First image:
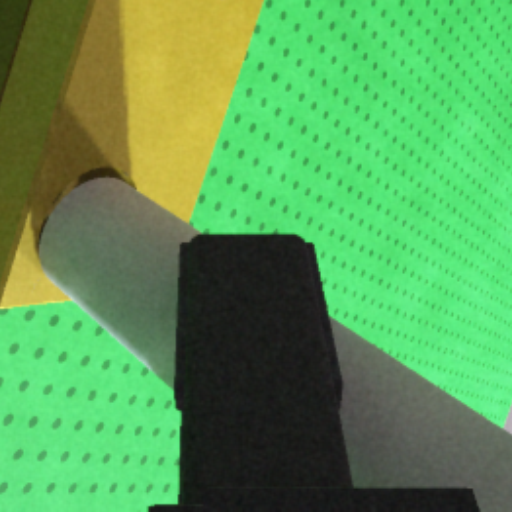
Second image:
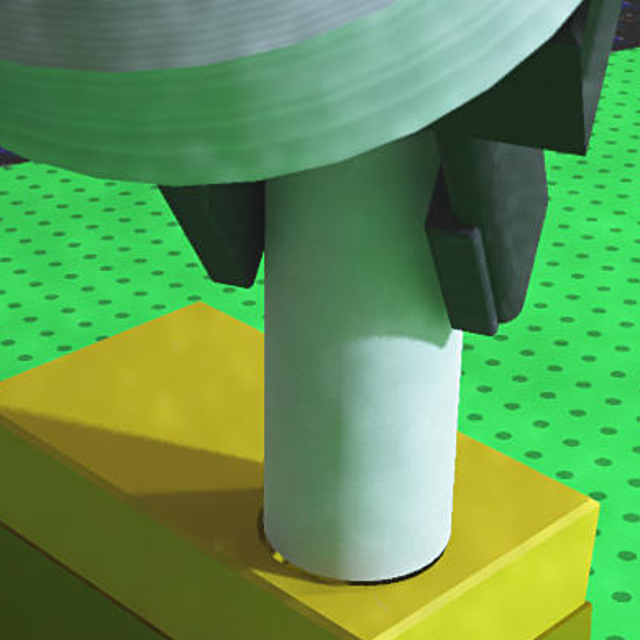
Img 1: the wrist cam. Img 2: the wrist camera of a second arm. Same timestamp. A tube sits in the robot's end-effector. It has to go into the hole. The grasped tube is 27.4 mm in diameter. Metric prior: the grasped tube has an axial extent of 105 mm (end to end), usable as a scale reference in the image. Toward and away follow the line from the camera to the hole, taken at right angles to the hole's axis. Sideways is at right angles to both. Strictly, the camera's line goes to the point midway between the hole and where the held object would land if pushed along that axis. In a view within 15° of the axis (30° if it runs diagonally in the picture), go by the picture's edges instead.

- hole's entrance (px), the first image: (90, 223)
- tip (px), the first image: (91, 233)
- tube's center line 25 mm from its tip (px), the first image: (159, 285)
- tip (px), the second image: (356, 523)
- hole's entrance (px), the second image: (352, 528)
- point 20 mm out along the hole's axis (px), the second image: (362, 412)
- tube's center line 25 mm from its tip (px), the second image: (361, 376)
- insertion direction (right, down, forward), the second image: [-0.06, 0.90, 0.43]
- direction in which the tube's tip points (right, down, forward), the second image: [-0.01, 0.89, 0.45]
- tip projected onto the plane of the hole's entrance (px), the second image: (355, 534)
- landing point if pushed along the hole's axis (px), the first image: (86, 229)

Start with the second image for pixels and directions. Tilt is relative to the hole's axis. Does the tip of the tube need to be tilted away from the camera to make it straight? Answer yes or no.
no

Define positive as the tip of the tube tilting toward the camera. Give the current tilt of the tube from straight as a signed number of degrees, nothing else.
-2

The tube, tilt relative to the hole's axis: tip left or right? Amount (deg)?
3 deg right

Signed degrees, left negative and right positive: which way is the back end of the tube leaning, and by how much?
-3°

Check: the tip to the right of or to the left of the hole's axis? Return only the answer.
right

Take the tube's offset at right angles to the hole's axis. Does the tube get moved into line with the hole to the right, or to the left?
left

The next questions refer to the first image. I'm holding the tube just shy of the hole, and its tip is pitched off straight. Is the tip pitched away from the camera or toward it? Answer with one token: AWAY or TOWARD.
AWAY

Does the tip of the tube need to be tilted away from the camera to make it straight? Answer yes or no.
no

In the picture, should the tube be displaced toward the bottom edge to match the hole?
No
